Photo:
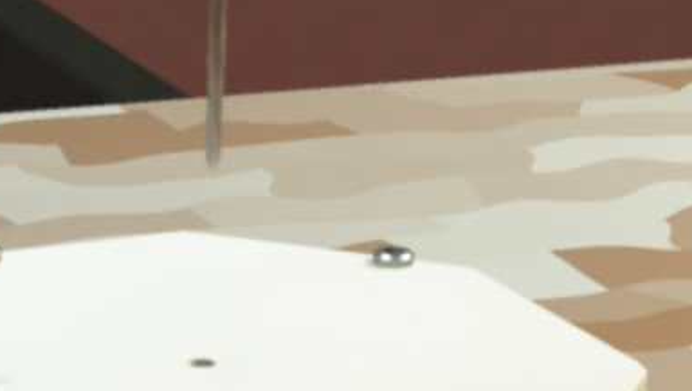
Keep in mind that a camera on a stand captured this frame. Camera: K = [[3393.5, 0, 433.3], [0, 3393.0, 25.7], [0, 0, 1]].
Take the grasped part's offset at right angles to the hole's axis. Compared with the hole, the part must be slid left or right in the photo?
Left
